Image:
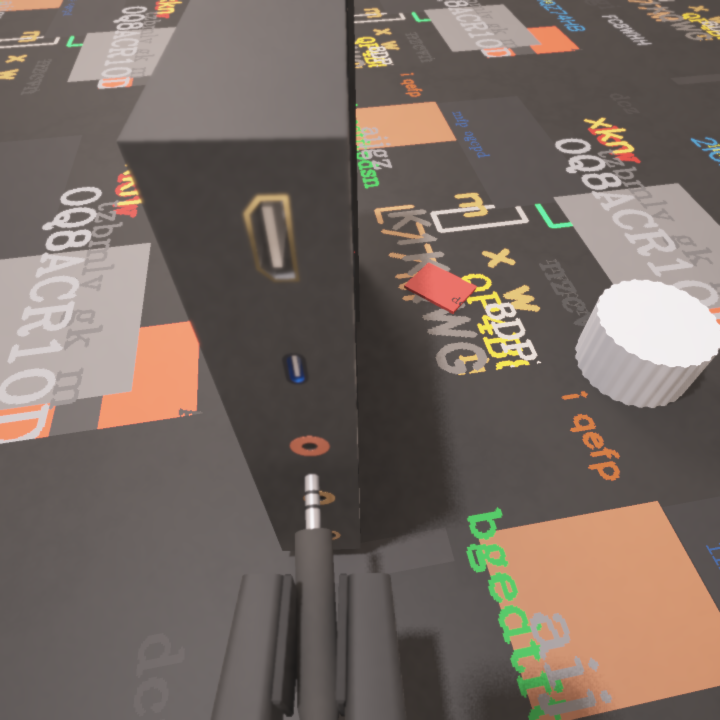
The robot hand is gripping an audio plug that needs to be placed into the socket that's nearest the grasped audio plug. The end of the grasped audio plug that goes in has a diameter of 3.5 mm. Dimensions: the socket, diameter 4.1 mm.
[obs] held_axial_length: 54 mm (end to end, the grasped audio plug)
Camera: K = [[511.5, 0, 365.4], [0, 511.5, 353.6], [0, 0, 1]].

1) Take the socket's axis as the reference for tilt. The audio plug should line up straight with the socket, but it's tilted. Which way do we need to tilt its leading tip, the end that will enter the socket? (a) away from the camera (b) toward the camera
a
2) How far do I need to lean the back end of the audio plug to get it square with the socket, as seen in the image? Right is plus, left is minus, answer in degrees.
-4°
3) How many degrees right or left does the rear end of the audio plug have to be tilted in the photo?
4° left.
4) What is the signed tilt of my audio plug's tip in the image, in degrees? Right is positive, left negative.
-4°
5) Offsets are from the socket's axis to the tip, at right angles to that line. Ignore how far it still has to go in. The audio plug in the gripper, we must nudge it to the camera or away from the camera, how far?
To the camera, 6 mm.
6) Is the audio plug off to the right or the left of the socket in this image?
The right
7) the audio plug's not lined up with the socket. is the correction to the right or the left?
to the left
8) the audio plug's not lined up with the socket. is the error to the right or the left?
to the right
